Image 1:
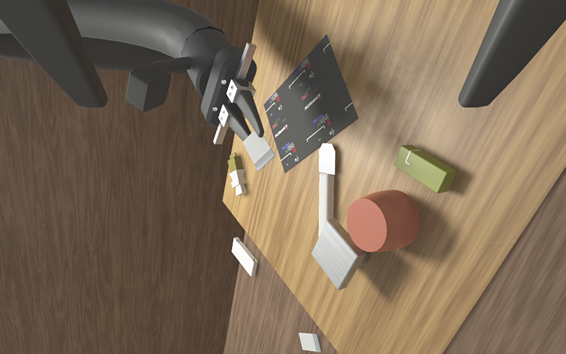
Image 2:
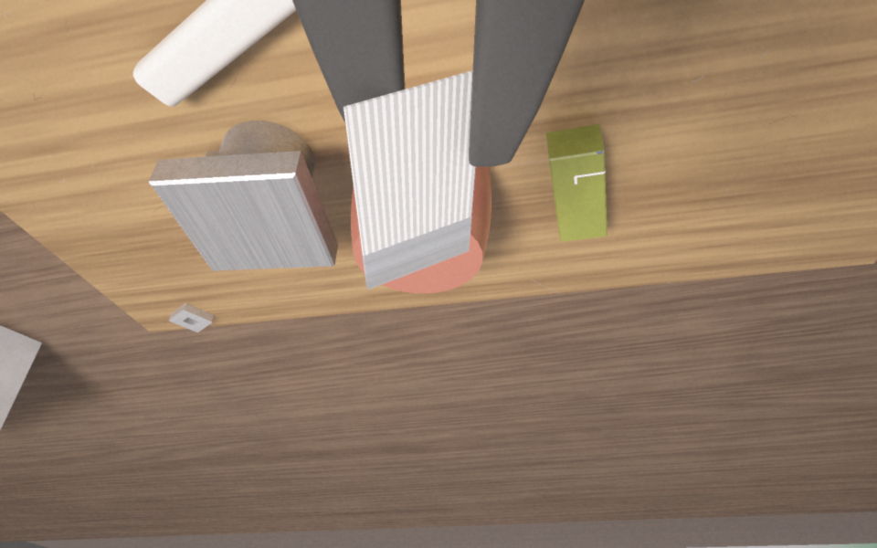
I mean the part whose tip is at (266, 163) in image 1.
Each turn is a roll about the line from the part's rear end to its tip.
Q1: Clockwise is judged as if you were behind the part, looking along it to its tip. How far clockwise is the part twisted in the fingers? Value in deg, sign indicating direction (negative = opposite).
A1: -27
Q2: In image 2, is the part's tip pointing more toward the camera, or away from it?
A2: Away
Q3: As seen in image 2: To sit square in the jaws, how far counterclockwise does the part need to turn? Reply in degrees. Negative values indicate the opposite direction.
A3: -27
